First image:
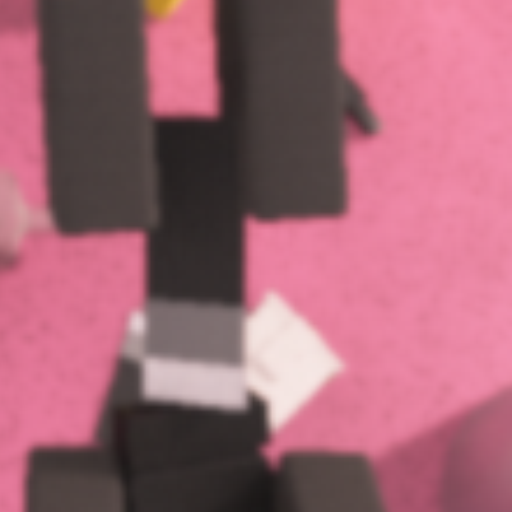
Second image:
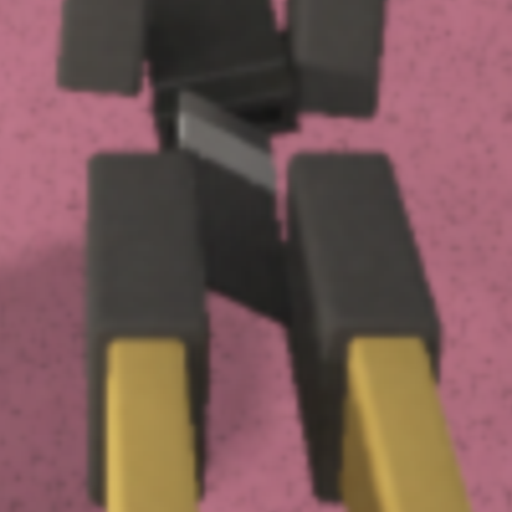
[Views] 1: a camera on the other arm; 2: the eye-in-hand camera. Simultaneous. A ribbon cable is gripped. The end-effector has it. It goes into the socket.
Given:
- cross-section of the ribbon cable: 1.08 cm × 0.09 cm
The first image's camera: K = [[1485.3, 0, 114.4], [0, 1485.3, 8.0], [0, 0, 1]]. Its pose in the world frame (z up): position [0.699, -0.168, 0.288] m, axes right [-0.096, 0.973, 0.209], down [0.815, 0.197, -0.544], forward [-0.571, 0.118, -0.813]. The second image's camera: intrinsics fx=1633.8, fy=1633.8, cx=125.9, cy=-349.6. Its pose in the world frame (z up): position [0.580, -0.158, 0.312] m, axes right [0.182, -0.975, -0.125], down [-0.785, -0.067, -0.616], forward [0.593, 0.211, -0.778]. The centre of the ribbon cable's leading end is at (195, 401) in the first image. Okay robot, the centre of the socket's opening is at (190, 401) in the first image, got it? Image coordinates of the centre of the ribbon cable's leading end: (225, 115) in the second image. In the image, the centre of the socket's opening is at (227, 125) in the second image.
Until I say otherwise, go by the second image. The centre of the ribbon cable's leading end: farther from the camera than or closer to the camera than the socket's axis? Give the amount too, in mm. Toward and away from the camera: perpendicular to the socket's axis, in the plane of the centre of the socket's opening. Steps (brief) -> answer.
The second image: tip at (225, 115), socket at (227, 125)
The first image: tip at (195, 401), socket at (190, 401)
Let g be the gap along the axis, d the offset away from the second image's camera, and s the offset to the right in the second image
s ≈ 0.0 mm
In the second image it looks -1.1 mm out along the axis: 0.56 g + 0.83 d = -1.1
In the first image it looks 0.0 mm out along the axis: 0.96 g + 0.27 d - 0.09 s = 0.0
Solving: g = 0.5 mm, d = -1.6 mm
Final answer: Closer, 1.6 mm
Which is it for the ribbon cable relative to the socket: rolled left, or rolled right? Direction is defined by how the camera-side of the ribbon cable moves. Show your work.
Across its tip, its midline runs from (181, 92) to (269, 137)
Matched to the socket, that would run from (175, 123) to (275, 106)
So it's rolled about 42° right
Final answer: Right
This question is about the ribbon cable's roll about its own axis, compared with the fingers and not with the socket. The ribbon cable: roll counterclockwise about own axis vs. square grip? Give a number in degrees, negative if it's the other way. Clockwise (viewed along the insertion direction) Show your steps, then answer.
Across its tip, its midline runs from (181, 92) to (269, 137)
Square in the fingers, that would run from (174, 114) to (276, 116)
So it's rolled about 29° clockwise
Final answer: -29
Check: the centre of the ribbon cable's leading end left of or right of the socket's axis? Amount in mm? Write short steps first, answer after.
Tip at (225, 115), socket at (227, 125)
Gap along the axis ≈ 0.4 mm
Pushed straight in, it lands at (225, 113)
Its miss has a component of 0.4 px left
Scale that way ≈ 9.46 px/mm
Offset = 0.4 / 9.46 = 0.0 mm
Final answer: 0.0 mm
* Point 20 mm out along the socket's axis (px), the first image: (179, 205)
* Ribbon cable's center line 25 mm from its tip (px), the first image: (193, 153)
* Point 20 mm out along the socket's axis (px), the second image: (246, 247)
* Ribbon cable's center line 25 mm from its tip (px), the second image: (237, 273)
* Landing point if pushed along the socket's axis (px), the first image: (195, 405)
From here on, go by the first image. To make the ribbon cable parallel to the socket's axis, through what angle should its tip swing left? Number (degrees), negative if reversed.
-3
